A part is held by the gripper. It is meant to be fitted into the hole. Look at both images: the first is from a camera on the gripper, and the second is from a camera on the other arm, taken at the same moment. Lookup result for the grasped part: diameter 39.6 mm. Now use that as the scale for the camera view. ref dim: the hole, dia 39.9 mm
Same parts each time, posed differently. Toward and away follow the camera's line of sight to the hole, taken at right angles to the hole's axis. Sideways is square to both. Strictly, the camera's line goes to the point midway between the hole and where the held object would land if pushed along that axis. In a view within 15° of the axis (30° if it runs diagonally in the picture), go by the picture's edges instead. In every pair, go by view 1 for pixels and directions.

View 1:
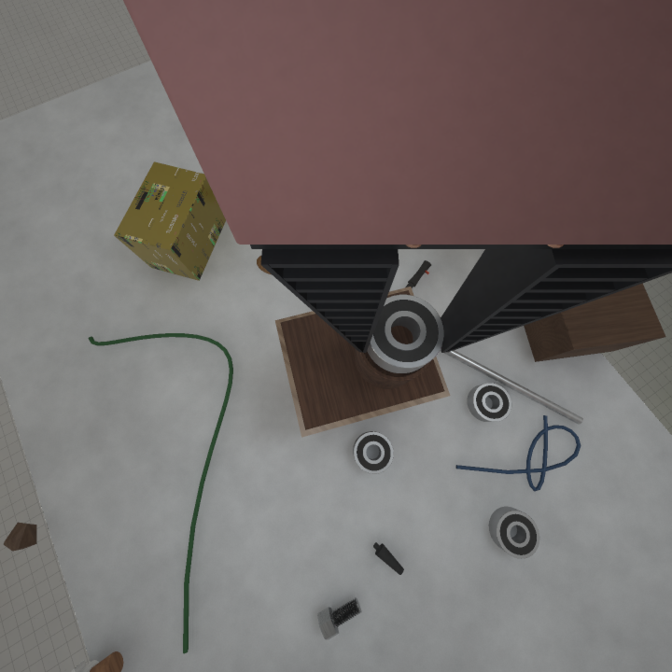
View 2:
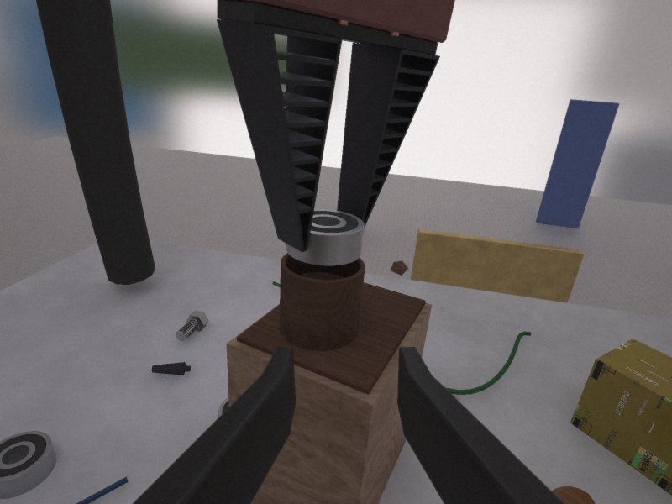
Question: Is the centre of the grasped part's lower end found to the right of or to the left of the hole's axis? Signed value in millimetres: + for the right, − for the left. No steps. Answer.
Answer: 0.1

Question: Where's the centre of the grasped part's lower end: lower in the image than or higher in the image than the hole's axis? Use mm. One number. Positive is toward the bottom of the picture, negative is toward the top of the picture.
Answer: -0.1

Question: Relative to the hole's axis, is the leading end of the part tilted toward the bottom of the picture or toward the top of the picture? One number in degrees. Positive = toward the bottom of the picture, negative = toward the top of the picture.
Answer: 0
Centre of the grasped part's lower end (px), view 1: (399, 338)
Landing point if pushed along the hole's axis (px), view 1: (397, 341)
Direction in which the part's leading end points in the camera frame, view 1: [0.00, 0.28, 0.96]

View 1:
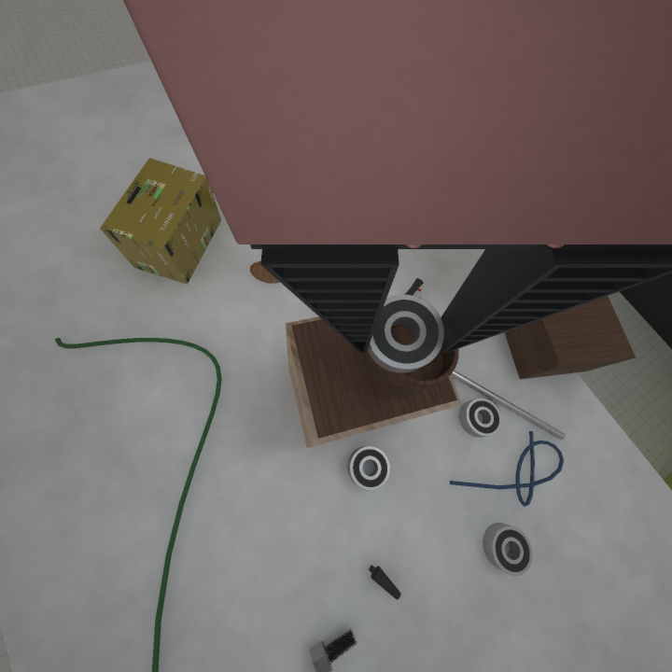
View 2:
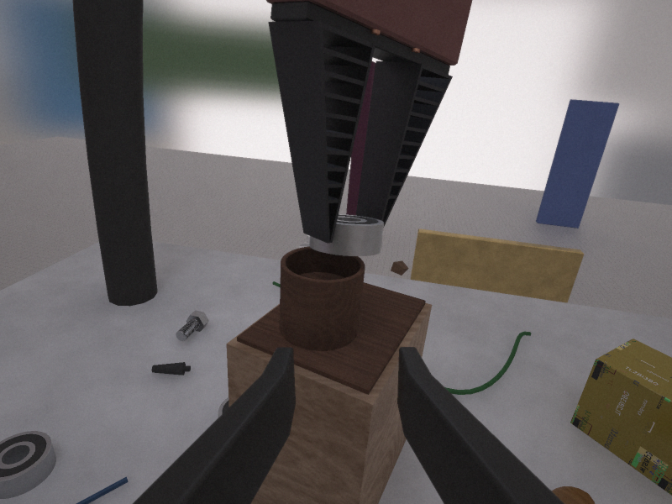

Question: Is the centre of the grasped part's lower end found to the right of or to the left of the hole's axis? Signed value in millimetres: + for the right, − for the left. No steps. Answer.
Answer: -14.5

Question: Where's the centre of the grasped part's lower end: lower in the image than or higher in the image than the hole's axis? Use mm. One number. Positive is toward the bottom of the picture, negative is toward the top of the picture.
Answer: -2.6

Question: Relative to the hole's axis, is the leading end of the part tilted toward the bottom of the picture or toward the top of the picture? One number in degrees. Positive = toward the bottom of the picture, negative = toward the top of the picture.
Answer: -7
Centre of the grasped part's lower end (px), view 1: (400, 337)
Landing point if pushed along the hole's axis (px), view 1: (397, 340)
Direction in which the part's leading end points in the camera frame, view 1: [0.03, 0.22, 0.97]

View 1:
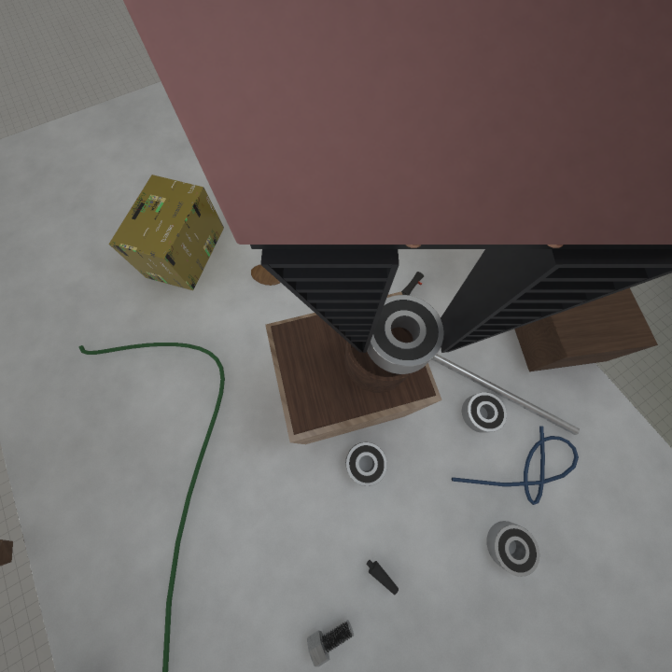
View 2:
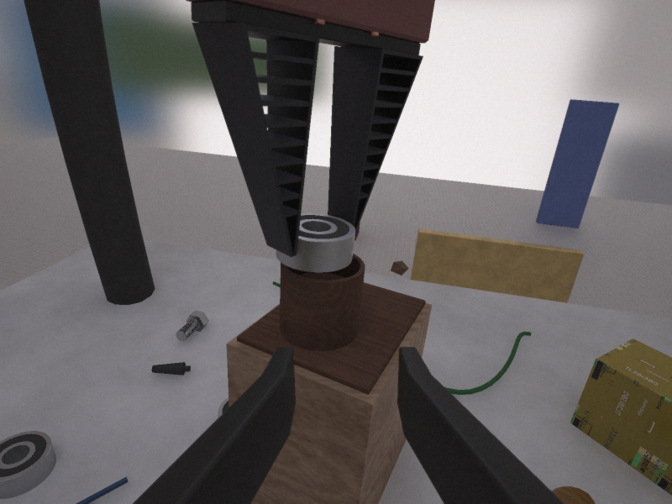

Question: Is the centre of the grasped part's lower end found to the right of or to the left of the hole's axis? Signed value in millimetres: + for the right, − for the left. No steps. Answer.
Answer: 6.0

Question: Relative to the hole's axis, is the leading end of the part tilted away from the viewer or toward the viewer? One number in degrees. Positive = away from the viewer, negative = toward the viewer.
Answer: -1
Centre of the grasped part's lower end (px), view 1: (399, 339)
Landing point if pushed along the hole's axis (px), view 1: (397, 342)
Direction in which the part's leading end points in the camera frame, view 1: [0.00, 0.35, 0.94]

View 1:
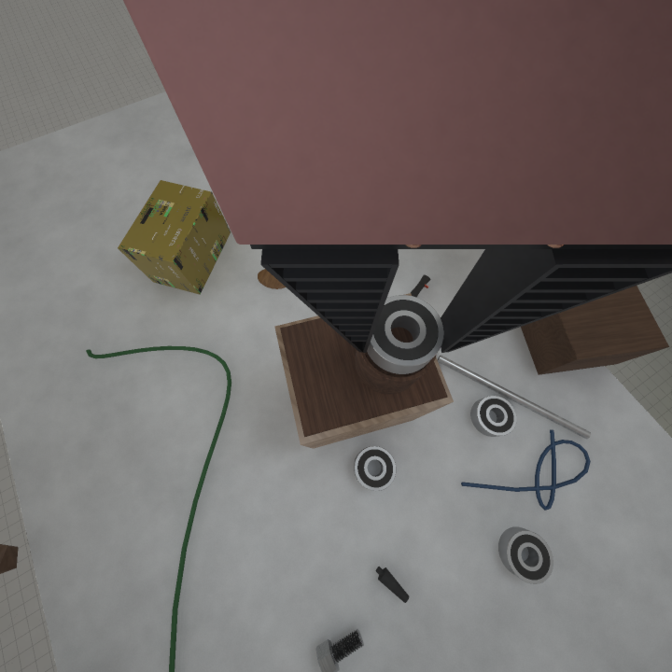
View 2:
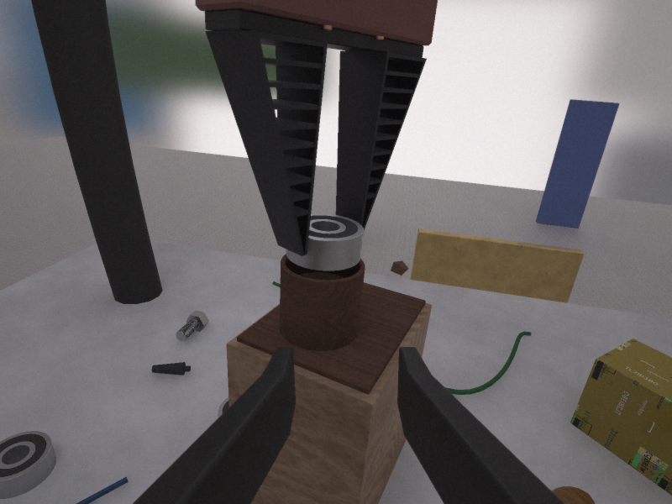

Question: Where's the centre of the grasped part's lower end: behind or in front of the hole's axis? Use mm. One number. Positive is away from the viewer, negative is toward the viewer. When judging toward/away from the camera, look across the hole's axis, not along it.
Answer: 0.0

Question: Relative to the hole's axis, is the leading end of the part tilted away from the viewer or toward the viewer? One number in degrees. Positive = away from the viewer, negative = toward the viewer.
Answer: 0
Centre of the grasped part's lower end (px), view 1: (399, 339)
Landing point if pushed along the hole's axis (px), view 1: (398, 342)
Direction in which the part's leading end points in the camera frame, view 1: [0.00, 0.36, 0.93]

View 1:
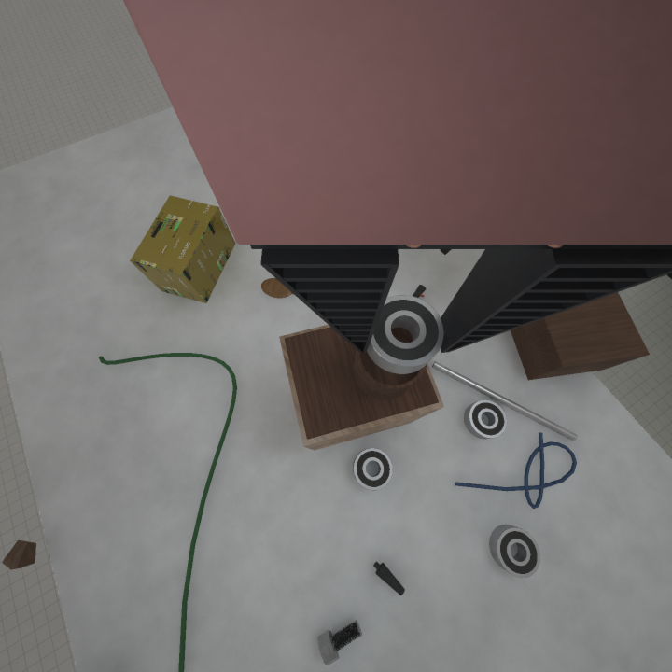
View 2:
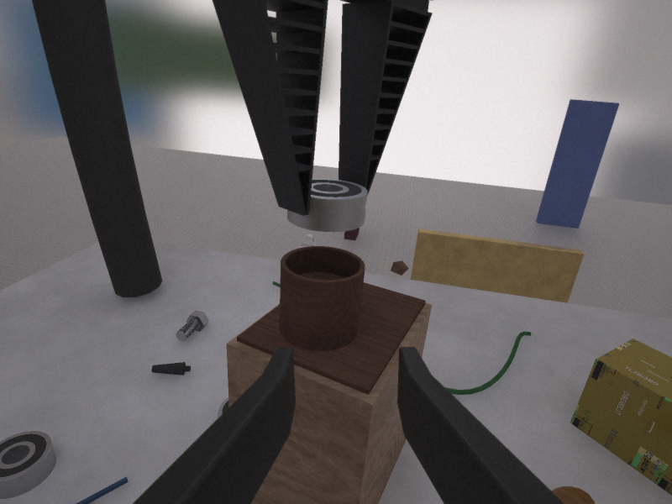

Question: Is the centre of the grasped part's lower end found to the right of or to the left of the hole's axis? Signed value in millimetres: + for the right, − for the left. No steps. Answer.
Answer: 0.0

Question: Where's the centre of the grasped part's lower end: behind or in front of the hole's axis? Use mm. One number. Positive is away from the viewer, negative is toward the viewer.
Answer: 0.1

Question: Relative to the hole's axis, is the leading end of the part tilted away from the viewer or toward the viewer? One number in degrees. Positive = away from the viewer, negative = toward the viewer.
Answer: 0
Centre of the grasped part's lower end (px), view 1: (399, 339)
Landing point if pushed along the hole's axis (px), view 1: (392, 353)
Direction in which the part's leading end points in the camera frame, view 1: [0.00, 0.35, 0.94]
